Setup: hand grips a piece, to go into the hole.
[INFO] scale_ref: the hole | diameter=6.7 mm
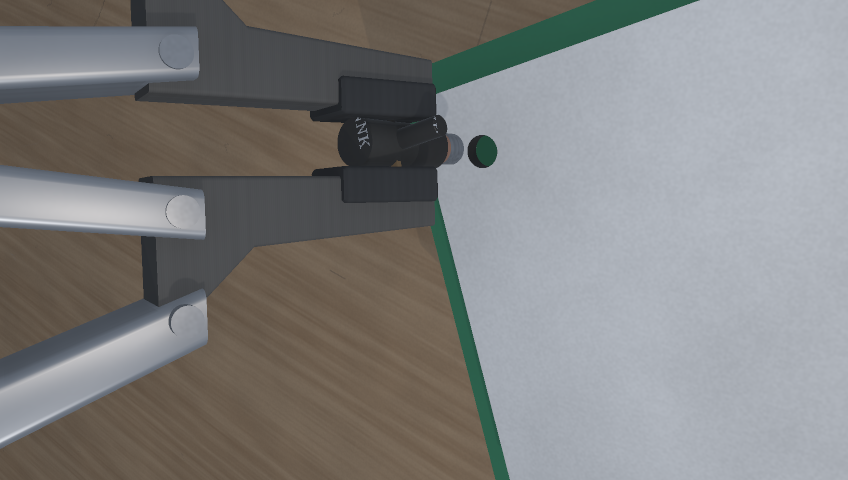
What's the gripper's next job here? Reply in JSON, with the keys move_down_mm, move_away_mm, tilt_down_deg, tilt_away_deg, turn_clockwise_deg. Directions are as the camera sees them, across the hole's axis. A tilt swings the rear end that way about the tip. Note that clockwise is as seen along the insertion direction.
{"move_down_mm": 1.3, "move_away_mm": -3.0, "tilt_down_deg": 7, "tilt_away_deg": -8, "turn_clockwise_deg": 0}
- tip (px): (452, 149)
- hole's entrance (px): (482, 151)
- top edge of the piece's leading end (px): (451, 134)
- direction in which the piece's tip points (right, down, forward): [0.63, -0.06, 0.77]
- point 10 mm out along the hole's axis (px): (459, 155)
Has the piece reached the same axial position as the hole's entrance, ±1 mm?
no
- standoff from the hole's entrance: 6.9 mm
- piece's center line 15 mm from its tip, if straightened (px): (412, 154)
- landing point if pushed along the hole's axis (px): (468, 147)
